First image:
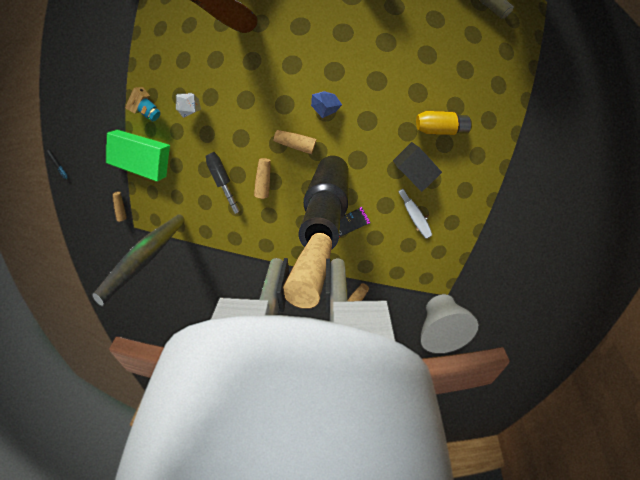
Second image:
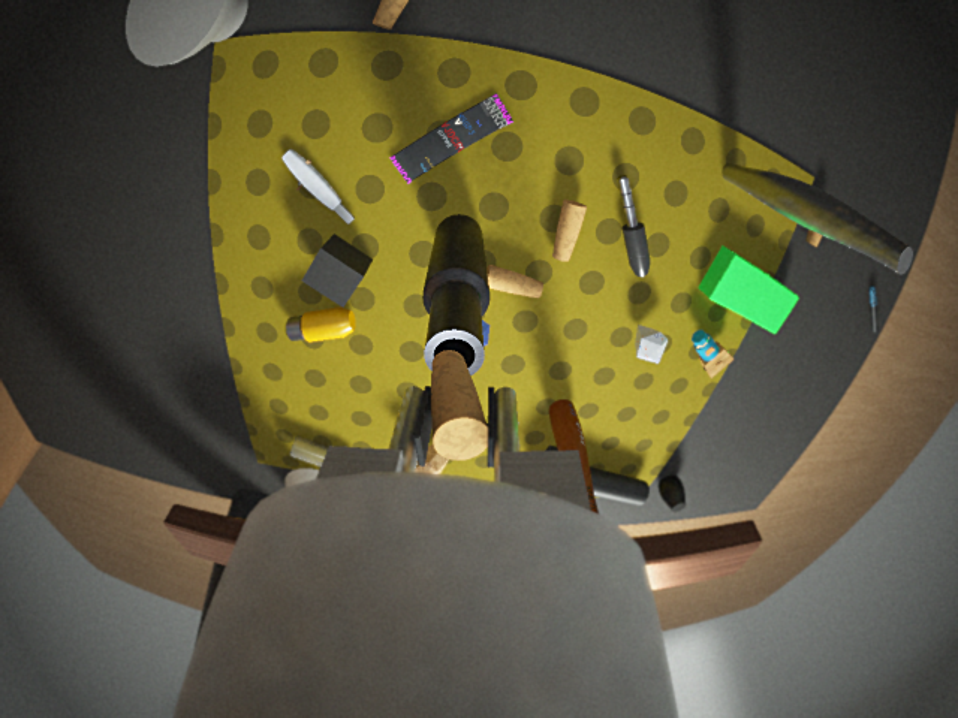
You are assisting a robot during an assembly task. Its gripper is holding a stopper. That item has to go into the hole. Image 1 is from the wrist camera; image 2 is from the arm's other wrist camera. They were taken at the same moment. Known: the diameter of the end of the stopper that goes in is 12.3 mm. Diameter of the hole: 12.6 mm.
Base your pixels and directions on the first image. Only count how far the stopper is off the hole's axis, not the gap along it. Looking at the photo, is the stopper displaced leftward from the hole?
No
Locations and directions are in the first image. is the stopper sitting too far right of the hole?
yes
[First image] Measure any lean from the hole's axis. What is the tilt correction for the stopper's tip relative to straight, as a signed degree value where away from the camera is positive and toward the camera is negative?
+5°
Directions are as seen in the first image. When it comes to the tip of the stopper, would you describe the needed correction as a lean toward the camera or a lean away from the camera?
Away
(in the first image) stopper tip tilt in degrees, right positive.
6
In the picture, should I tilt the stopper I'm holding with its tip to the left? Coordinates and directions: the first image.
Yes
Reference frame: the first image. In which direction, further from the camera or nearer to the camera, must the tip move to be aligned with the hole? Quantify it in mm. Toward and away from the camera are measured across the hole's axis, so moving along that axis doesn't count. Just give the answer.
0 mm
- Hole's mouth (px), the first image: (318, 235)
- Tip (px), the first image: (321, 242)
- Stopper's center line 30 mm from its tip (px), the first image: (302, 290)
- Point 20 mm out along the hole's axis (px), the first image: (313, 260)
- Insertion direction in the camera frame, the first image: [0.07, -0.49, 0.87]
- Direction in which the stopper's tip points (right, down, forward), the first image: [0.20, -0.54, 0.82]
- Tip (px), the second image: (448, 364)
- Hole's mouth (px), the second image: (454, 355)
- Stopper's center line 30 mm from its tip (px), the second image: (460, 433)
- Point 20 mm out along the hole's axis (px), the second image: (453, 399)
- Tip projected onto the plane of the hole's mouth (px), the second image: (448, 354)
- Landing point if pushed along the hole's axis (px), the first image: (322, 237)
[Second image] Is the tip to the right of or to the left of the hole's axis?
Left
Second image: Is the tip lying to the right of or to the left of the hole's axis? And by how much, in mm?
Left, 2 mm
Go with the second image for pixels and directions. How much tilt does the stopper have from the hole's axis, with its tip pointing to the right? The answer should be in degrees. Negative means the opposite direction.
-7
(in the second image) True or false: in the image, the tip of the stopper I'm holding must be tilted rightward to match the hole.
True
